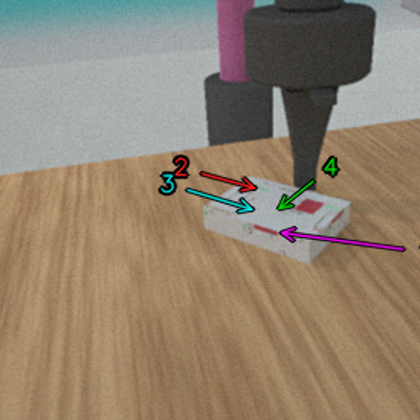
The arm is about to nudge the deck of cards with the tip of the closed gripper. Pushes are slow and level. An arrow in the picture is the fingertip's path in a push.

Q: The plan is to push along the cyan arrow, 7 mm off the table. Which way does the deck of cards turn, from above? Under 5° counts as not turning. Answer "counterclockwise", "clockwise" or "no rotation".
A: no rotation
